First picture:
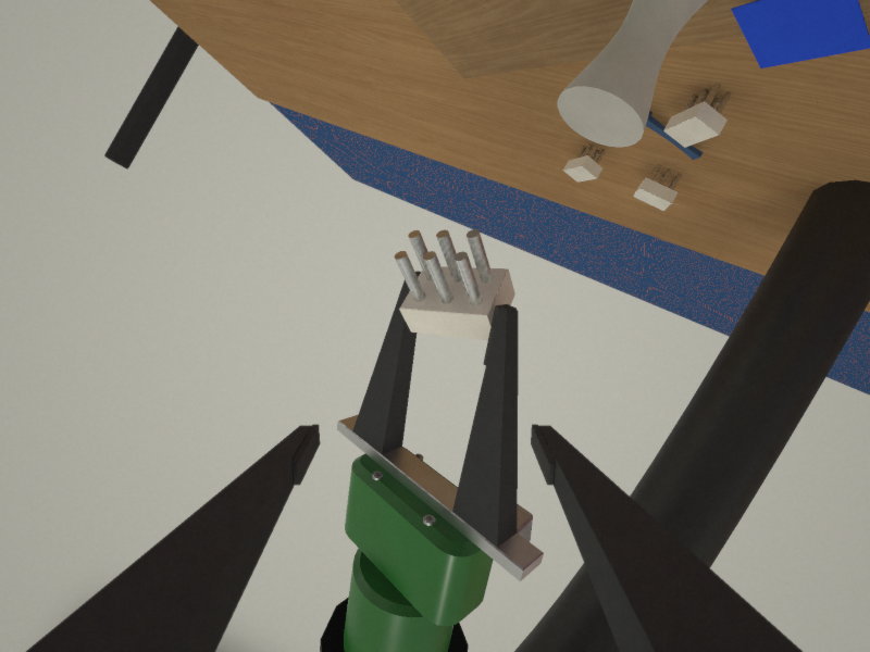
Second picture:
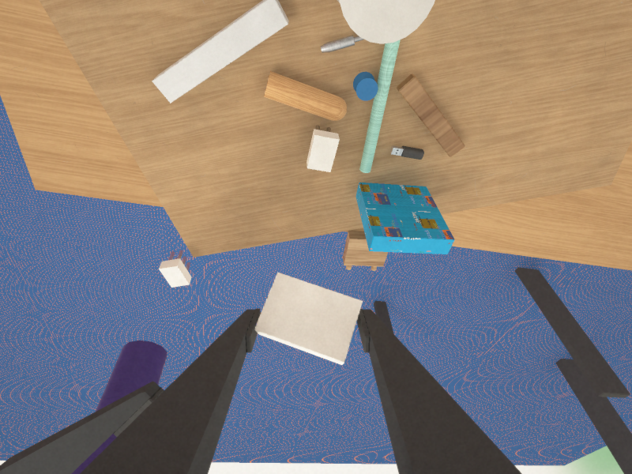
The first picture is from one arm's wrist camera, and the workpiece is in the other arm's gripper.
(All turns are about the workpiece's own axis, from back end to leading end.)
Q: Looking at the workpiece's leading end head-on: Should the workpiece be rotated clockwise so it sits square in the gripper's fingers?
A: yes

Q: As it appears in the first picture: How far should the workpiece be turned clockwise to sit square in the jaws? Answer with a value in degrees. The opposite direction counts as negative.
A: 19
